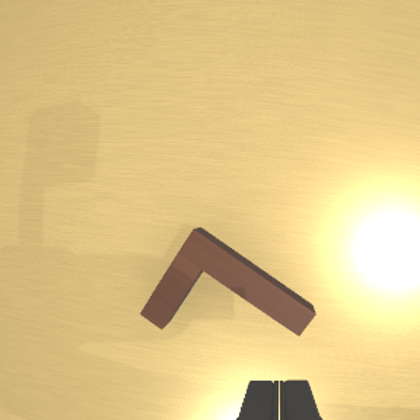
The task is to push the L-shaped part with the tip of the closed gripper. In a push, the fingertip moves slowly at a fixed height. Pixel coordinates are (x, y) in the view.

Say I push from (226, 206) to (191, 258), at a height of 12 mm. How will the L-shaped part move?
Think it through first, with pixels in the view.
In the view, it goes mostly down.
The center of mass is at (222, 283).
The push's line passes left of the center of mass.
Pushing down, left of the center of mass, turns it counterclockwise.
Answer: It slides, and turns counterclockwise by about 30° (seen from above).
